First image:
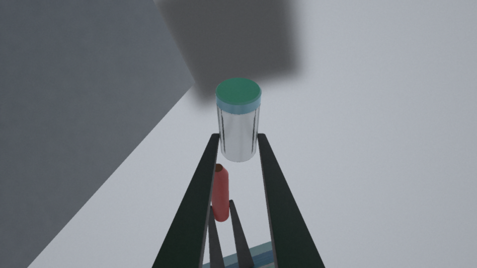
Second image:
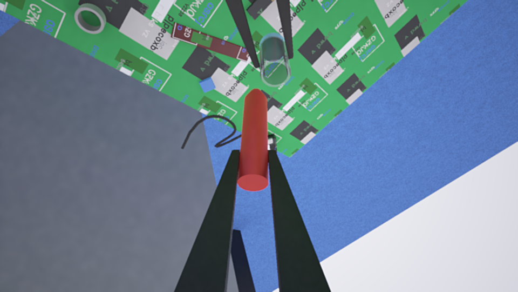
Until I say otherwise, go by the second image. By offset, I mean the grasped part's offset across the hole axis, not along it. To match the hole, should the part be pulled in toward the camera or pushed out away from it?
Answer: Pulled in

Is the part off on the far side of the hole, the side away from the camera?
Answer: Yes

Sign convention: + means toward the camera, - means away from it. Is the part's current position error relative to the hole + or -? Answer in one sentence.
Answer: The error is -.

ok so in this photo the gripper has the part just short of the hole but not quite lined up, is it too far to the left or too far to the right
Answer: too far to the left
